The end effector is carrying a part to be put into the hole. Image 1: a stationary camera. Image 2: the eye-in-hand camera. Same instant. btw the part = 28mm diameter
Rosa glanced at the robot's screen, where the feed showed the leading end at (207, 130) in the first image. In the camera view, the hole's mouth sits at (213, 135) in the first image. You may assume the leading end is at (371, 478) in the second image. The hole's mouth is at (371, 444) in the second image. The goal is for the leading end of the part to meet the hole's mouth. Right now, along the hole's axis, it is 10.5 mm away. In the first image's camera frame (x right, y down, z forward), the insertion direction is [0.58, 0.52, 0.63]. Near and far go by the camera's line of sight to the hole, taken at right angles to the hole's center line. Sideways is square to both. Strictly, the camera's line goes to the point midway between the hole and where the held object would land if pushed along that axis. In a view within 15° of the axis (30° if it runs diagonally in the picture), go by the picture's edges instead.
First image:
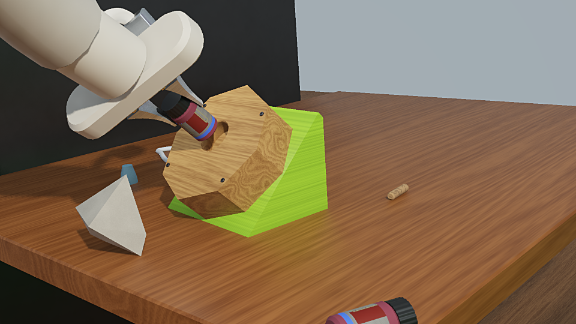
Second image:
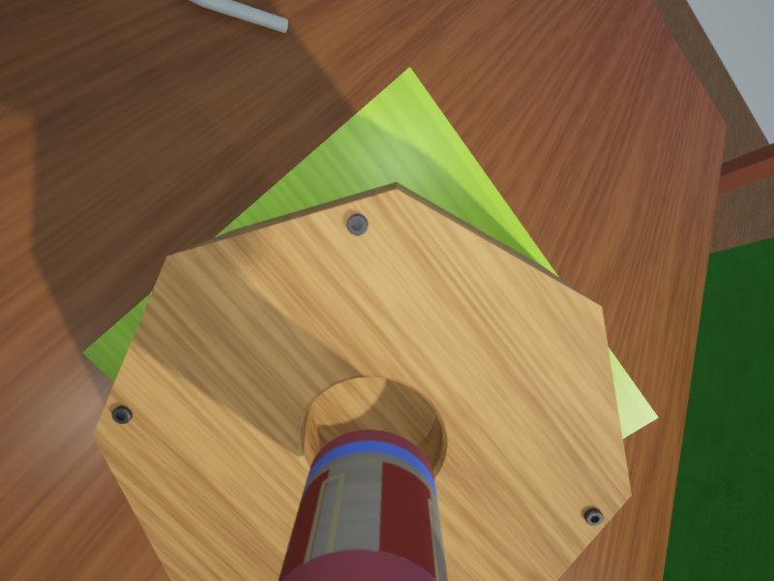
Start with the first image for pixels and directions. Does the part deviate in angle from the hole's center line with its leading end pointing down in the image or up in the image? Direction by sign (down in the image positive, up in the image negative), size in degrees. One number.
0
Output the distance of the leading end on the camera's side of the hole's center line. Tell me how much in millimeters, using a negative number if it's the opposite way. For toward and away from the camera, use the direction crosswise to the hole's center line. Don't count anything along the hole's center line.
+1.7
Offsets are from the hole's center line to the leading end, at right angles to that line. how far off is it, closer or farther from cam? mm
closer, 1.7 mm
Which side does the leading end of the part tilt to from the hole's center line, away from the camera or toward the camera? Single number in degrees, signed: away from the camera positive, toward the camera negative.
0
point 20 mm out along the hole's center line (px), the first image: (200, 124)
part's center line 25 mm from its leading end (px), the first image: (190, 116)
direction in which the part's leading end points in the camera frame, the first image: [0.58, 0.53, 0.63]
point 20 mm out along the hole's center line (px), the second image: (365, 505)
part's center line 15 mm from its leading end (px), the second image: (367, 533)
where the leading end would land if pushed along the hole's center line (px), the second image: (373, 449)
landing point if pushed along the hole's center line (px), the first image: (214, 136)
